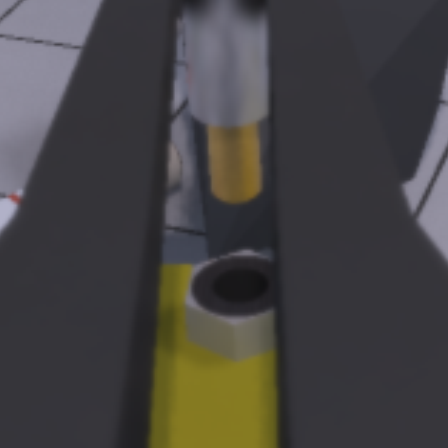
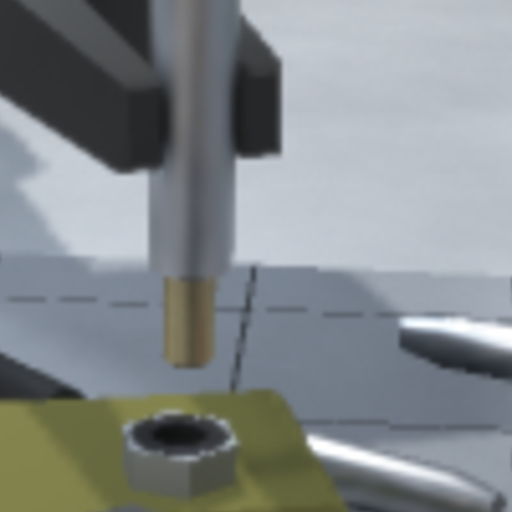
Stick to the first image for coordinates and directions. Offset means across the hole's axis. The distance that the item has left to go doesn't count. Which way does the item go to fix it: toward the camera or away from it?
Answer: Toward the camera, 3.0 mm.
